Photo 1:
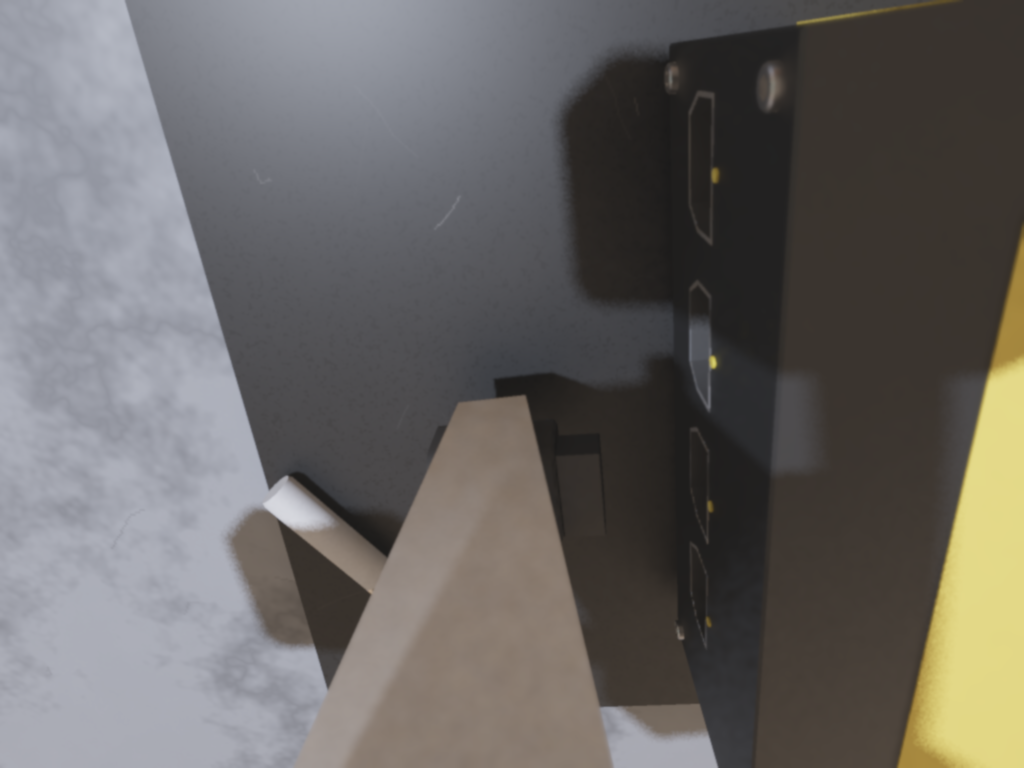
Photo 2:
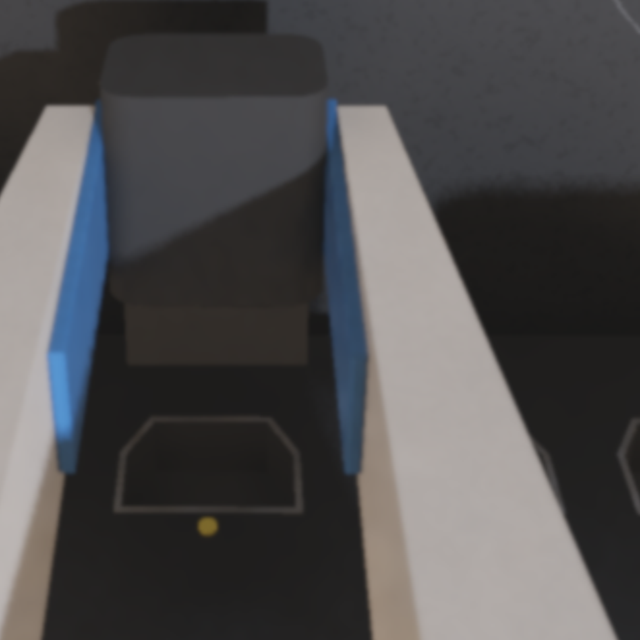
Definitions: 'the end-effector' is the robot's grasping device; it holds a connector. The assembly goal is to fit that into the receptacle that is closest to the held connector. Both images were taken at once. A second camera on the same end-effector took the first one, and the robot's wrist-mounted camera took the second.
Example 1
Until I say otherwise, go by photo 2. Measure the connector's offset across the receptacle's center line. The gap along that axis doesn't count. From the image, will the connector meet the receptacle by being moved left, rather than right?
Yes

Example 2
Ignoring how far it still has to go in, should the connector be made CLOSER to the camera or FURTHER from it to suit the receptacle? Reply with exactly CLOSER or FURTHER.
CLOSER

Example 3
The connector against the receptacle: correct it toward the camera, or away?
toward the camera

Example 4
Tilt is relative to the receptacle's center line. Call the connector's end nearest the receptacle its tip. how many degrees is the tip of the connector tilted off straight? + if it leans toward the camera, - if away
+5°

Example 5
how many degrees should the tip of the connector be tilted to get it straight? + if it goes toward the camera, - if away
-5°
